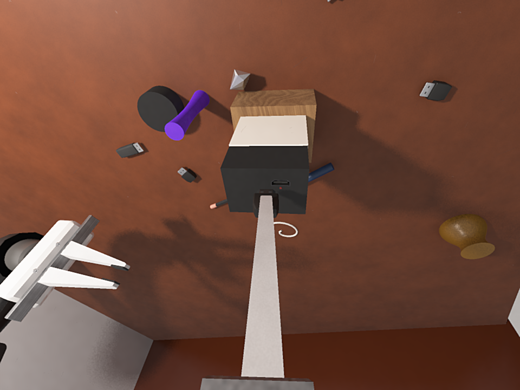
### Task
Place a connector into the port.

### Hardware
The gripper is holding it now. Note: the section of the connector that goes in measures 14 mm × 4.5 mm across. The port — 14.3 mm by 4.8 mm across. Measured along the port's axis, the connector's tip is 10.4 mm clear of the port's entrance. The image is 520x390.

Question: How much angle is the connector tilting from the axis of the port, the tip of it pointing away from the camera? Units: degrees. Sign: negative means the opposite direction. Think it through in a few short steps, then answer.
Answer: If it were straight, the connector would be seen about 41° from end-on
It's seen about 34° from end-on
Its back end leans 41 - 34 = 7° toward the camera, so its tip points away from the camera
Answer: 7
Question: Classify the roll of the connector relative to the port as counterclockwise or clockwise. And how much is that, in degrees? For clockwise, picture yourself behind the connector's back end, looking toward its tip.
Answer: clockwise, 3 degrees
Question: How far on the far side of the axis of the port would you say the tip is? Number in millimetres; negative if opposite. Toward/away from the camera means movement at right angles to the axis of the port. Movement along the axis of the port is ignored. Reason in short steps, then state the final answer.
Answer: Tip at [266, 191], port at [280, 182]
Gap along the axis ≈ 10.4 mm
Pushed straight in, it lands at [267, 182]
Its miss has a component of 1.4 px away from the camera
Scale that way ≈ 0.98 px/mm
Offset = 1.4 / 0.98 = 1.4 mm
Answer: 1.4
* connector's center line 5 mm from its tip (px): [266, 195]
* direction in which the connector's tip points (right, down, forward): [0.03, -0.58, 0.82]
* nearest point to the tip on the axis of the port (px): [279, 191]
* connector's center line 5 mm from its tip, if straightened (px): [265, 195]
